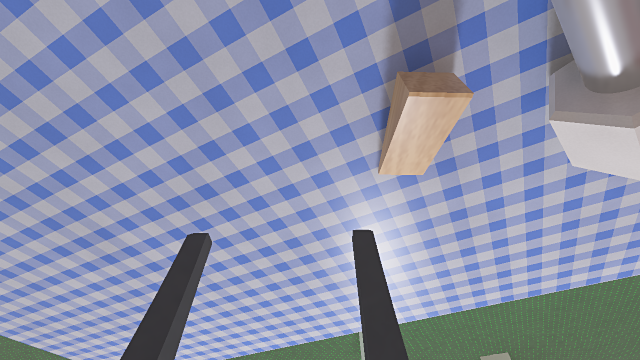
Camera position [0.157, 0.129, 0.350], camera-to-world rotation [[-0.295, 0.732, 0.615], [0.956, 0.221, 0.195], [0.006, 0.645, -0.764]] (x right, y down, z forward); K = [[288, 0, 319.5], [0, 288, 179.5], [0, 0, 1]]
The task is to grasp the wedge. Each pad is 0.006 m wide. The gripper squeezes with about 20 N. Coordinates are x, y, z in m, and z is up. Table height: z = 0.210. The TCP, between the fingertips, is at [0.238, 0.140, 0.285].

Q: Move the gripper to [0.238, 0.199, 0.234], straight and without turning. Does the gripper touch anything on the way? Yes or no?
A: No

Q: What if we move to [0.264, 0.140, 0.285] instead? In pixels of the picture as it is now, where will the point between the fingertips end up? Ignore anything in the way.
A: [267, 275]

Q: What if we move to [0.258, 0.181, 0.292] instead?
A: [369, 299]
